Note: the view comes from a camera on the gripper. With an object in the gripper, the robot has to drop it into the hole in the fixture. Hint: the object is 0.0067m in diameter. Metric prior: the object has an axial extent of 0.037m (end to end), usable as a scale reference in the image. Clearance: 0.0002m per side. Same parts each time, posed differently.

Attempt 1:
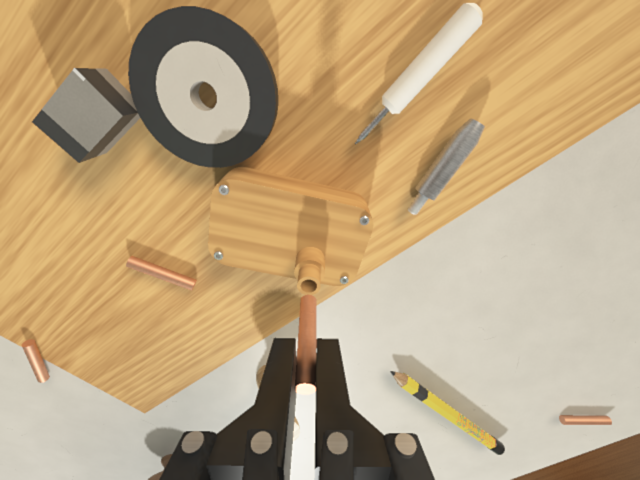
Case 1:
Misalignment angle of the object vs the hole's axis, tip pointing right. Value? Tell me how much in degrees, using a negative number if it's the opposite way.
-1
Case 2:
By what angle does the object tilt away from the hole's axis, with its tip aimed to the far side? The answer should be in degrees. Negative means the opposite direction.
-7
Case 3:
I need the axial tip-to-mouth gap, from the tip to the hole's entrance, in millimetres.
6.4 mm

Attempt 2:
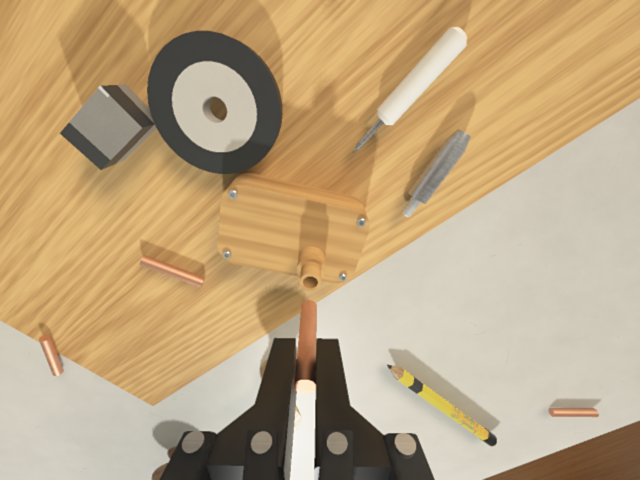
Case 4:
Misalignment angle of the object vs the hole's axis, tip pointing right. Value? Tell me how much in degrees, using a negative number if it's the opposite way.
0
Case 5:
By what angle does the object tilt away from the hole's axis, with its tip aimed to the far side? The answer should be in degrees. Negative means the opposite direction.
0
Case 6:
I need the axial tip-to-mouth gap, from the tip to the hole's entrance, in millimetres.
16.5 mm

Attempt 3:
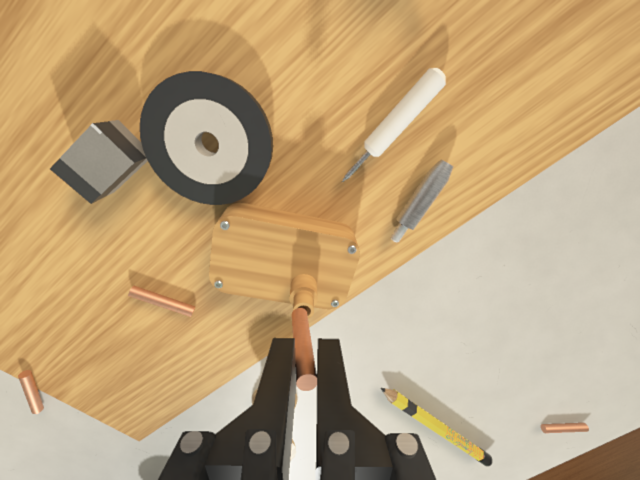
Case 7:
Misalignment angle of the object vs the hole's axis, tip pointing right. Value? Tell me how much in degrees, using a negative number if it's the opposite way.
-5
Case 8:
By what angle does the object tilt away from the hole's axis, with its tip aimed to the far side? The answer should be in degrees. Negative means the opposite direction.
6
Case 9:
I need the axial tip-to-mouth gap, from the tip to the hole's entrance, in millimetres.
11.4 mm

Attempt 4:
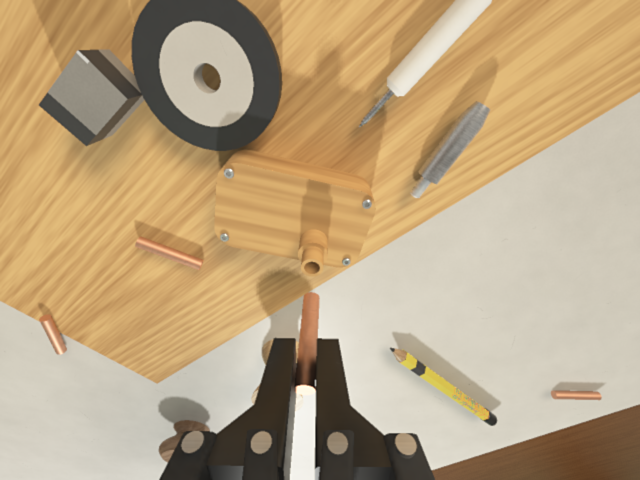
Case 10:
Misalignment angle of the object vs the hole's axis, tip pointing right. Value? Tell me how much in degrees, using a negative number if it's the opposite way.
1
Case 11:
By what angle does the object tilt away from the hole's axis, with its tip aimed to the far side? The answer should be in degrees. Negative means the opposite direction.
-7
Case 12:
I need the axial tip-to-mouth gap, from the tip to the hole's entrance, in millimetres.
14.7 mm

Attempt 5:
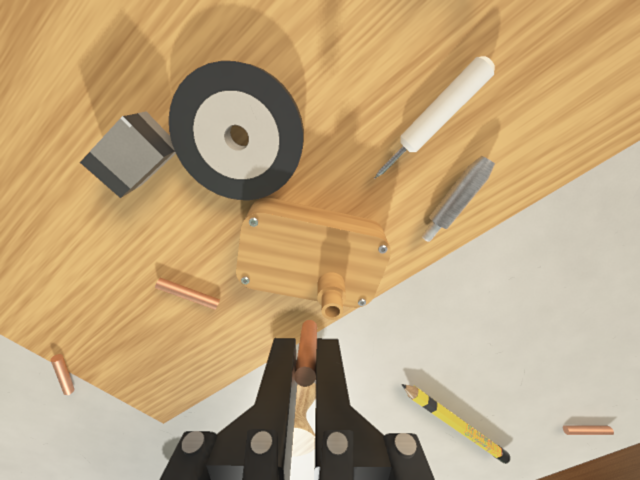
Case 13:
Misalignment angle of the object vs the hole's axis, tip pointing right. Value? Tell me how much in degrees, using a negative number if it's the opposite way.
0
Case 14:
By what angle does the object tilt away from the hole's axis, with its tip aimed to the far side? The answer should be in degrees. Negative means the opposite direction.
22
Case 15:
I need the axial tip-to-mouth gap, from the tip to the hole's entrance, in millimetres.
10.1 mm

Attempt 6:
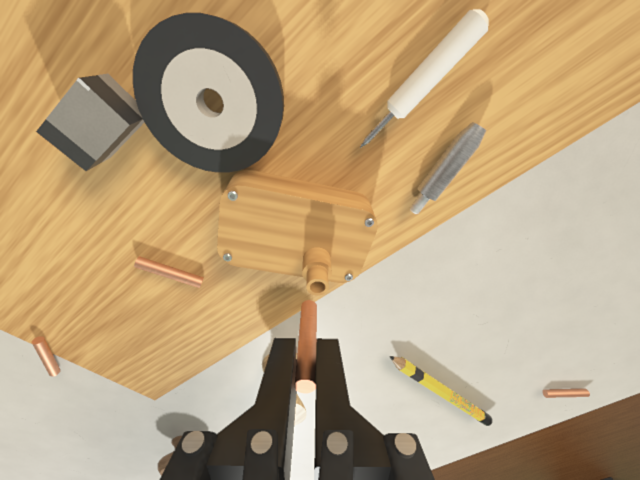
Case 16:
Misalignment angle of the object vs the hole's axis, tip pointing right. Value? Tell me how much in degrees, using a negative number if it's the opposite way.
2
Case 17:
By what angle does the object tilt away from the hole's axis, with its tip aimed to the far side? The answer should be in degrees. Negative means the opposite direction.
4
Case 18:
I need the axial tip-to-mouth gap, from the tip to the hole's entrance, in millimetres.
10.9 mm

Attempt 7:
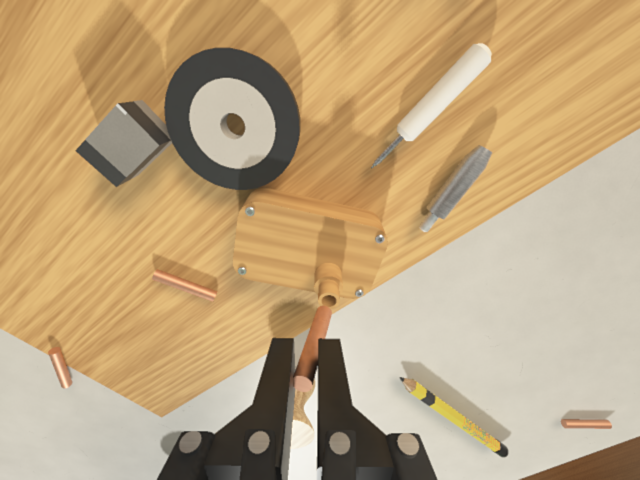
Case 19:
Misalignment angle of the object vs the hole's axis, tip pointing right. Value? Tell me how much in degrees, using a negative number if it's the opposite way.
11
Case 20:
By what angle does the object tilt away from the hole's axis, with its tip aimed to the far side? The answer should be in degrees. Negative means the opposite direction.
6
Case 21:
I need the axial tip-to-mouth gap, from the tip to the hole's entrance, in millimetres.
11.1 mm

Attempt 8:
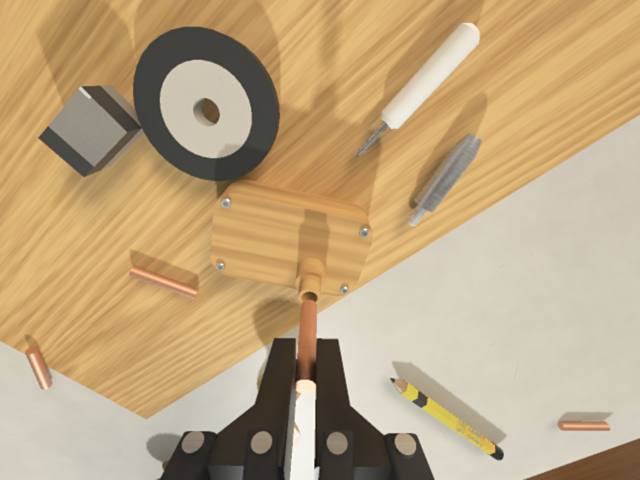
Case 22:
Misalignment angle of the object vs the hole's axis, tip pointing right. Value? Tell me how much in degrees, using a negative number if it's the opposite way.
0
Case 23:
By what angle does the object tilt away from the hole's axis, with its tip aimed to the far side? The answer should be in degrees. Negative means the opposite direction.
0
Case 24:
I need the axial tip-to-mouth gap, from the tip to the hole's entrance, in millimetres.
5.3 mm
